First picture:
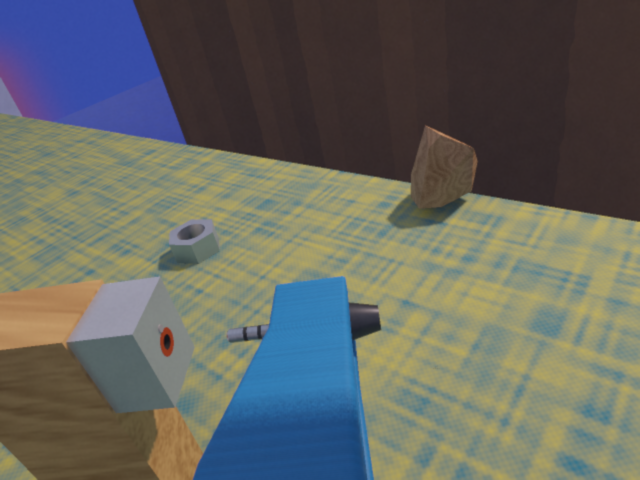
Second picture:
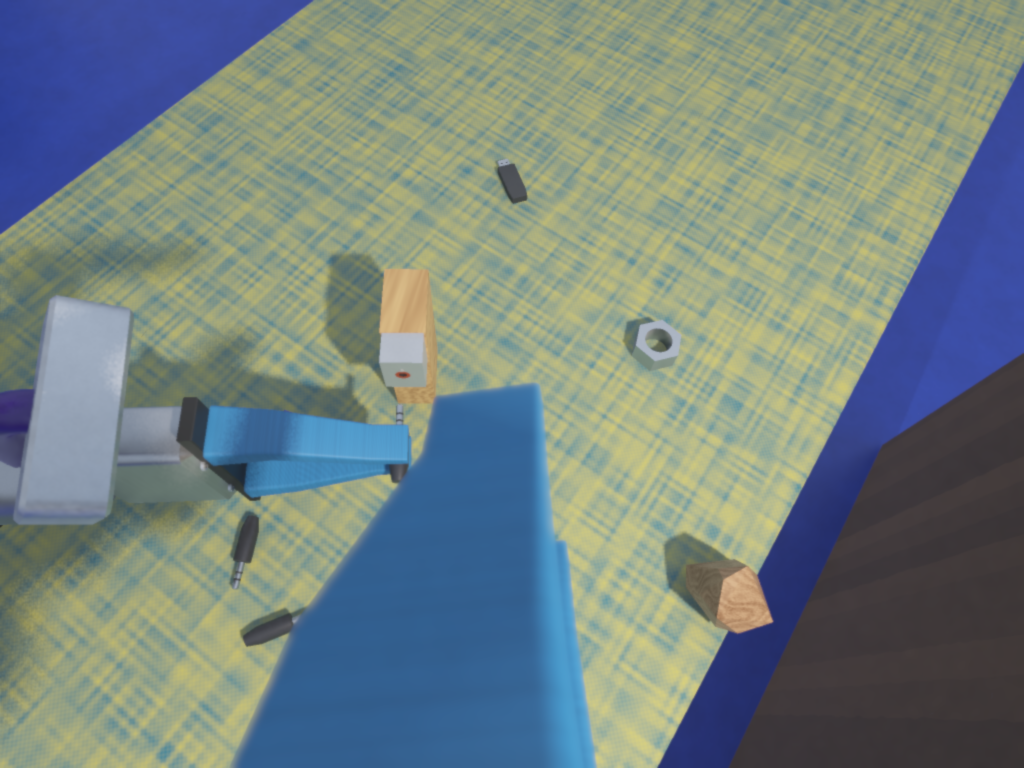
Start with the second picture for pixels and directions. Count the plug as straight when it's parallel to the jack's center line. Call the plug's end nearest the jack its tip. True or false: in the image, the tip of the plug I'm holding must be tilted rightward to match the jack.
True
